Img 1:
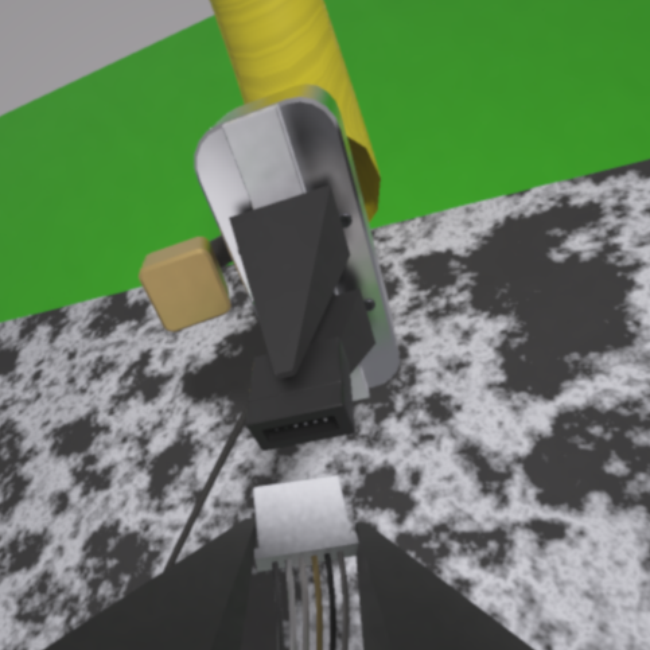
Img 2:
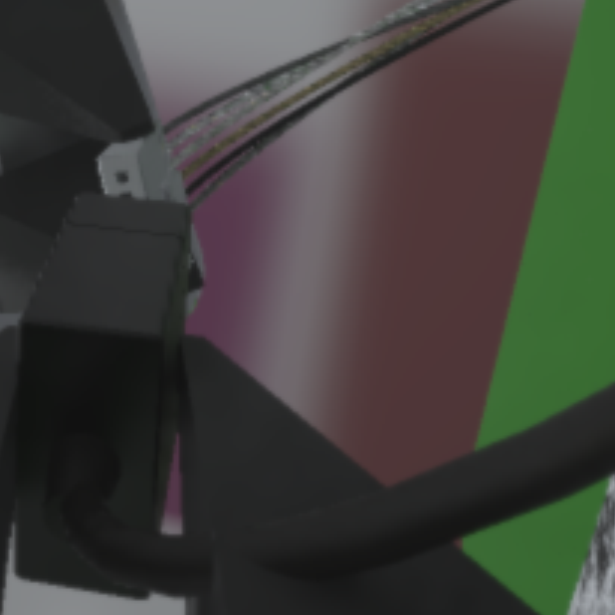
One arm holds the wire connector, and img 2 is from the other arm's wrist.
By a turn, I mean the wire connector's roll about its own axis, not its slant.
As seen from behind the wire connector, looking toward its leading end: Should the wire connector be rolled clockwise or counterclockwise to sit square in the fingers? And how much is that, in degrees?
clockwise, 3°
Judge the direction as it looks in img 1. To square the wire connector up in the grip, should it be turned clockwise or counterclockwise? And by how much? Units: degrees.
clockwise, 3°
